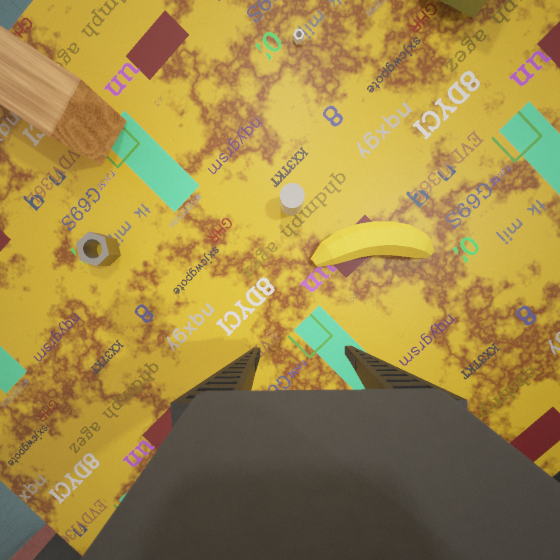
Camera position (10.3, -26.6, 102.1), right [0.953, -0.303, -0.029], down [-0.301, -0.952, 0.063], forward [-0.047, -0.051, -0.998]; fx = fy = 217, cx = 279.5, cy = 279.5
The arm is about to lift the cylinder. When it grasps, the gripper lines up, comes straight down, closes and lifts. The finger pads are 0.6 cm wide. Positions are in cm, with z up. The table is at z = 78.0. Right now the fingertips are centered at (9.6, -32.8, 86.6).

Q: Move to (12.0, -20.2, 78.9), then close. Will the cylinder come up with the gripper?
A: Yes.

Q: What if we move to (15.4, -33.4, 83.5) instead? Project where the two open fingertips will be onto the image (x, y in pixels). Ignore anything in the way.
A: (330, 324) and (401, 322)

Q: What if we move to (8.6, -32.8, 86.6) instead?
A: (247, 355) and (330, 354)
